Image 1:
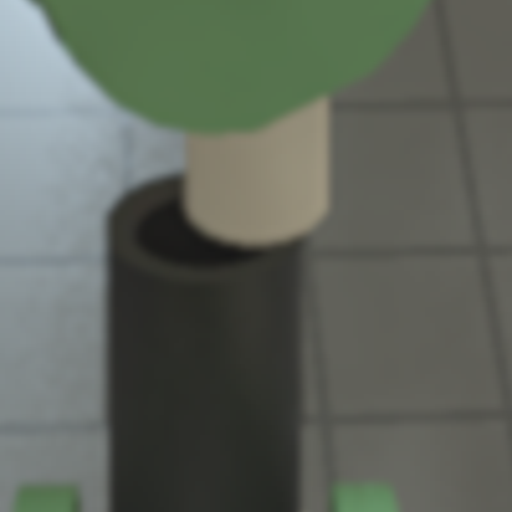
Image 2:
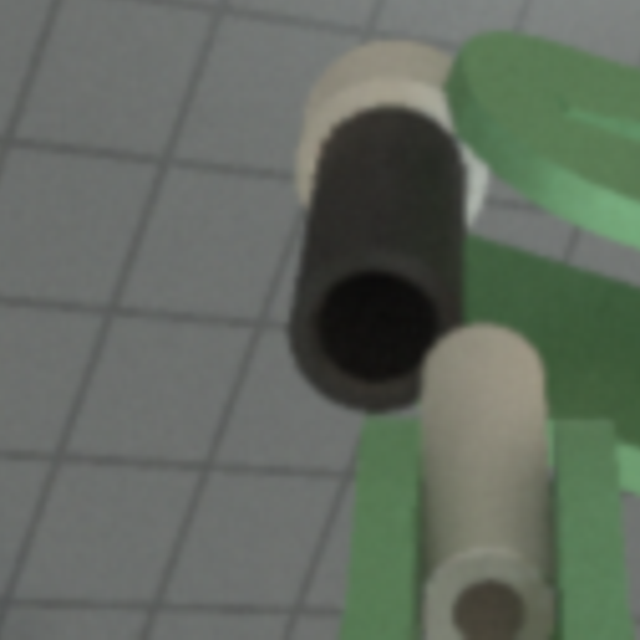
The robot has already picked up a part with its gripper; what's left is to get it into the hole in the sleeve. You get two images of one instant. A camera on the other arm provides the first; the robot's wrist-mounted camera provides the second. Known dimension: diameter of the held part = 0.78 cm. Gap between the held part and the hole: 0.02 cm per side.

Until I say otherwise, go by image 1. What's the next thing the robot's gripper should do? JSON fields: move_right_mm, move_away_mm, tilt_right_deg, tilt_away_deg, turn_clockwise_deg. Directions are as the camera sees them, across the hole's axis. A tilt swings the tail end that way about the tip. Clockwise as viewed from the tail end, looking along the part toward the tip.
{"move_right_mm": -3.0, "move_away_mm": 6.6, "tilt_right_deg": 1, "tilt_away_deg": 2, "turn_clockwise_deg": 0}
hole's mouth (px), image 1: [204, 223]
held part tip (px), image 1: [257, 200]
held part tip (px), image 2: [483, 380]
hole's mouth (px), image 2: [375, 331]
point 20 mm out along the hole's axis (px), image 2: [356, 518]
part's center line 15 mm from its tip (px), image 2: [487, 535]
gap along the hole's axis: 5.5 mm
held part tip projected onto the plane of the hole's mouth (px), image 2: [483, 333]
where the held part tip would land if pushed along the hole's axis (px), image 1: [256, 289]
